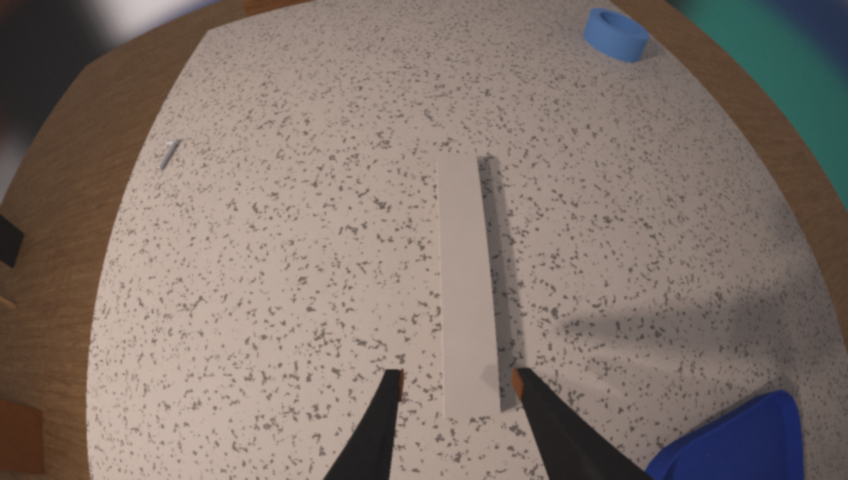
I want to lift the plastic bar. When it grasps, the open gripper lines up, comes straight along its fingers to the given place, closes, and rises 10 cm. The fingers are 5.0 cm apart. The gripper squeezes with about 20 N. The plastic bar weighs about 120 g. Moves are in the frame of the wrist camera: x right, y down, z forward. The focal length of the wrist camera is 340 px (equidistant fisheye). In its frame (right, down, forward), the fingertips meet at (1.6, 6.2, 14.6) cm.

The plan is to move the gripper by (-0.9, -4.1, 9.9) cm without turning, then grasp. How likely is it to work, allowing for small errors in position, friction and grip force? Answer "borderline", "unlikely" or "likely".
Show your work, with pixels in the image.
Open fingertips: (398, 269) and (467, 270)
Their height above the table: 1.3 cm
Way in: a finger hits the plastic bar at (469, 277).
Answer: unlikely

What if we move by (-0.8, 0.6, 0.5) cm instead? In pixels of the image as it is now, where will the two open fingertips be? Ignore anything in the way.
(387, 383) and (492, 383)

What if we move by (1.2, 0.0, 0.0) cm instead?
(429, 376) and (535, 373)

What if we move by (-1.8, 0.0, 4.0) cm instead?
(377, 348) and (464, 350)

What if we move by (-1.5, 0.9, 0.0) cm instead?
(372, 392) and (480, 393)

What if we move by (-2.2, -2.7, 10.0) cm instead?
(381, 287) and (449, 288)

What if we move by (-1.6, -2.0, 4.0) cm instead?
(378, 314) and (467, 315)

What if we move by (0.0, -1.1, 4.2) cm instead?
(407, 330) and (495, 330)
